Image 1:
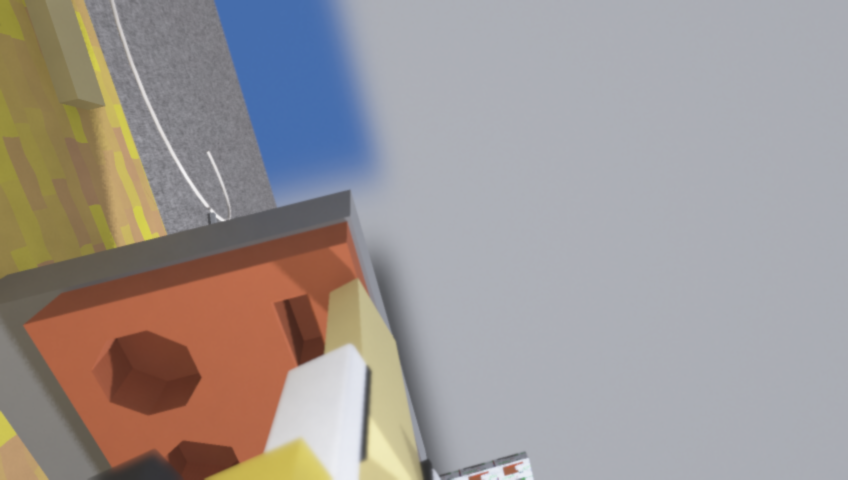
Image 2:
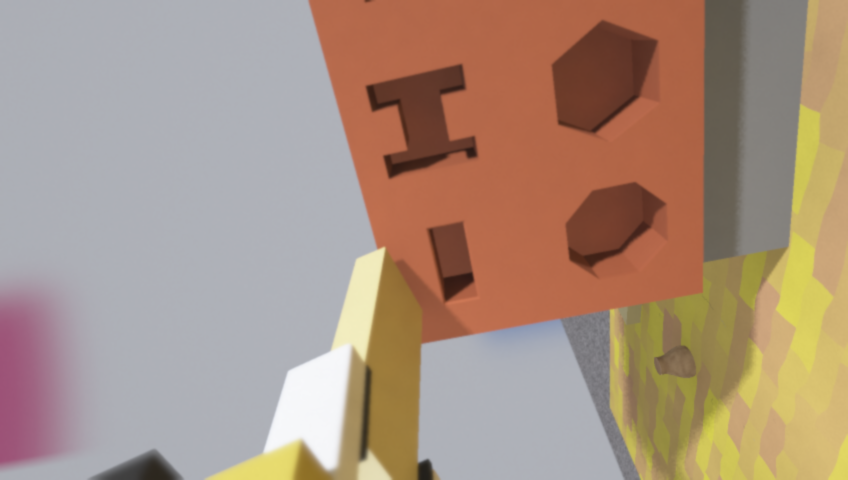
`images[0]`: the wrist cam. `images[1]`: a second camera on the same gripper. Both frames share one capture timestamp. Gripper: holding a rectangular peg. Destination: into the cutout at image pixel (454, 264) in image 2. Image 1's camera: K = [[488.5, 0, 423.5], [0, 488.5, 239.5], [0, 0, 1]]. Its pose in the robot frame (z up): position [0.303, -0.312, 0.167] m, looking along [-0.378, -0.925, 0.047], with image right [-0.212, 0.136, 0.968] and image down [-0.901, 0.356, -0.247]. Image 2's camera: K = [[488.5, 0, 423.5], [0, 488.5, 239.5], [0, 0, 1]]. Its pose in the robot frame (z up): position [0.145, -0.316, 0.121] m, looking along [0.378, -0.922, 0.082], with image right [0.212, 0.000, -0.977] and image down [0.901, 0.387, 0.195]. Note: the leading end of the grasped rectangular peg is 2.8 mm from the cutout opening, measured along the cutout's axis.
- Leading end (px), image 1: [363, 317]
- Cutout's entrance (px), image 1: [302, 333]
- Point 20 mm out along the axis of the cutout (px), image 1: [296, 368]
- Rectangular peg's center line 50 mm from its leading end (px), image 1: [369, 403]
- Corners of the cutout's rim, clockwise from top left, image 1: [272, 303], [306, 294], [330, 362], [298, 370]
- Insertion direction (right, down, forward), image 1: [-0.14, -0.36, 0.92]
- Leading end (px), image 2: [390, 285]
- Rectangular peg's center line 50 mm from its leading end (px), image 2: [375, 395]
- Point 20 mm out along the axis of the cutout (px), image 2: [457, 293]
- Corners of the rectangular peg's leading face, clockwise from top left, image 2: [356, 259], [385, 246], [422, 310], [395, 320]
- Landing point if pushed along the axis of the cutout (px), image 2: [390, 281]
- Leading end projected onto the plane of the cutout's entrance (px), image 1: [363, 313]
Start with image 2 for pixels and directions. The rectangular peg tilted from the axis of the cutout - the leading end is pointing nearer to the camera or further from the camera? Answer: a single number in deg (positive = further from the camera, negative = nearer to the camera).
-5
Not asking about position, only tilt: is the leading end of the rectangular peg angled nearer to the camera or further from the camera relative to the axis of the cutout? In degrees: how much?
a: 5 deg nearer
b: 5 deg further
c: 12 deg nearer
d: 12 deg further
a
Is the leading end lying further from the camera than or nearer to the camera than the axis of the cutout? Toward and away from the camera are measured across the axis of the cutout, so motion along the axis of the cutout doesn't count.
Further
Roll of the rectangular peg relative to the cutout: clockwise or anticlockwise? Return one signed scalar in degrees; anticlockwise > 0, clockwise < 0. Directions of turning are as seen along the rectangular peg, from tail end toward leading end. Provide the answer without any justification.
13
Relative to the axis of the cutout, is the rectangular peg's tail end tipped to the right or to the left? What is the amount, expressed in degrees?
Left, 1 deg
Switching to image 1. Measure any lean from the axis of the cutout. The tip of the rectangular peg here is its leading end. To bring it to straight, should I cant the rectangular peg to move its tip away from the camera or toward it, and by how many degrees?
Tip toward the camera, 5°
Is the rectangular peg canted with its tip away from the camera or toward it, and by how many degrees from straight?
Tip away from the camera, 5°
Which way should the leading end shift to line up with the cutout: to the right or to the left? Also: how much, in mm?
Left, 20.5 mm
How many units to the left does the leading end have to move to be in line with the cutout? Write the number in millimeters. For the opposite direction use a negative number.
20.5
